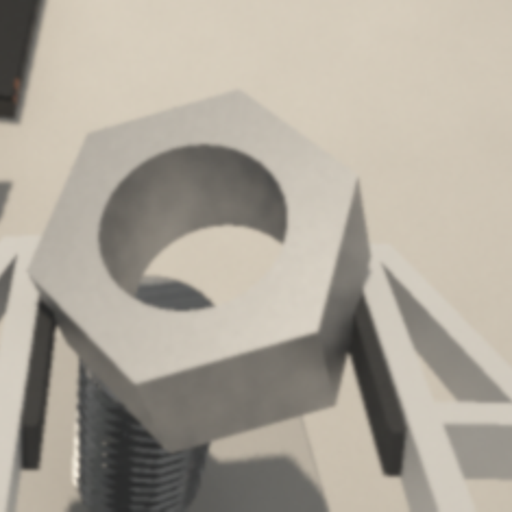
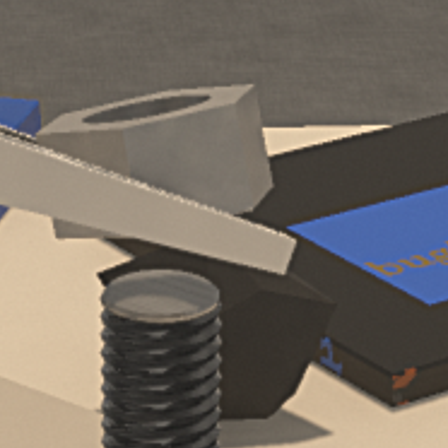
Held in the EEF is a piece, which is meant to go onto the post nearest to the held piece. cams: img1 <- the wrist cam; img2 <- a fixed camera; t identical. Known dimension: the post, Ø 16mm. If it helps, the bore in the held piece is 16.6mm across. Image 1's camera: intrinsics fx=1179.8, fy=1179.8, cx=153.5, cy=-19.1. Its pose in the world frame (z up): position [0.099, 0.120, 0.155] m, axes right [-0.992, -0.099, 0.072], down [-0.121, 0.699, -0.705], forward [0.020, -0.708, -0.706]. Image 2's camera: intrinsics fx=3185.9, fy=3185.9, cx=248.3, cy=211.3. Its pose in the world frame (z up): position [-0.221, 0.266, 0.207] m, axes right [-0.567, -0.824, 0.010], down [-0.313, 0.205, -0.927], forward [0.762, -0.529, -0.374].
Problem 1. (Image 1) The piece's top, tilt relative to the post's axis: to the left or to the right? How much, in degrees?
Left, 16 deg
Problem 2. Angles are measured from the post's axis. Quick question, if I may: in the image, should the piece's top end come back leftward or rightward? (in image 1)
It should come back 16° rightward.
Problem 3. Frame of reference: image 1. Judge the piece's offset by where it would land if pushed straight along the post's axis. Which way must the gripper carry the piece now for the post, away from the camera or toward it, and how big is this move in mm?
Away from the camera, 2 mm.
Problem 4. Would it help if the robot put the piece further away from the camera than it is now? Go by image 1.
Yes
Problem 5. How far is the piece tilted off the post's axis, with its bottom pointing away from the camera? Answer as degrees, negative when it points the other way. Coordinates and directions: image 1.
3
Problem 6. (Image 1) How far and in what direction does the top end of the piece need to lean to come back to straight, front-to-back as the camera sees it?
3° away from the camera
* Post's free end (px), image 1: (156, 339)
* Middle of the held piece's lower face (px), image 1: (219, 302)
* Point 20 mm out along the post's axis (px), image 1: (172, 231)
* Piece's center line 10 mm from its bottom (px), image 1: (199, 245)
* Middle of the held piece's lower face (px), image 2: (165, 213)
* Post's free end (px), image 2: (160, 291)
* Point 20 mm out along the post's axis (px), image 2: (160, 147)
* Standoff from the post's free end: 13 mm
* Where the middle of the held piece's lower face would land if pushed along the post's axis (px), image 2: (165, 309)
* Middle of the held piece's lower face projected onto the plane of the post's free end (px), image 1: (205, 369)
